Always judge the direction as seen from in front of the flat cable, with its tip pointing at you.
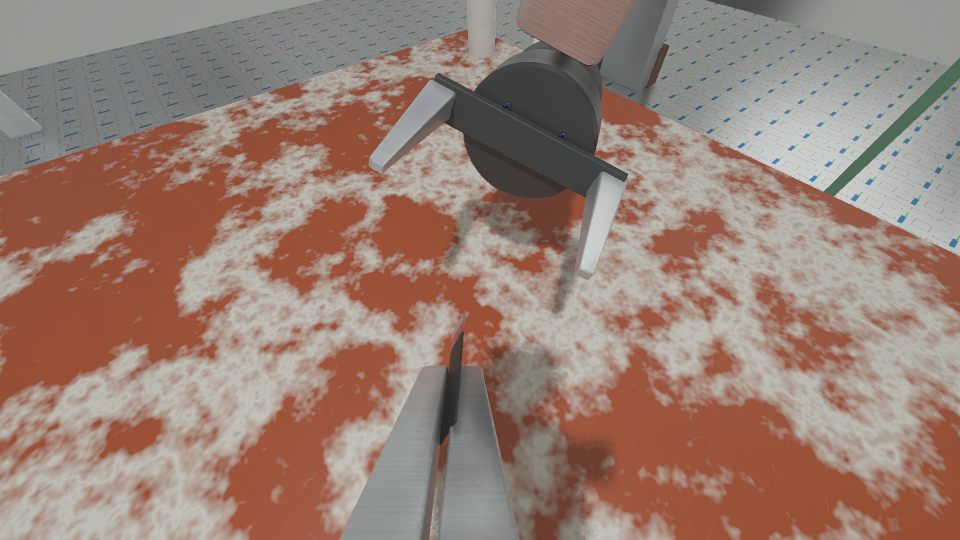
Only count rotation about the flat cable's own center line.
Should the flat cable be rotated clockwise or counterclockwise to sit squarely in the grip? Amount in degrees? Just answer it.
clockwise, 27°
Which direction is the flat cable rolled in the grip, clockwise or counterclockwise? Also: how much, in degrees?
counterclockwise, 27°
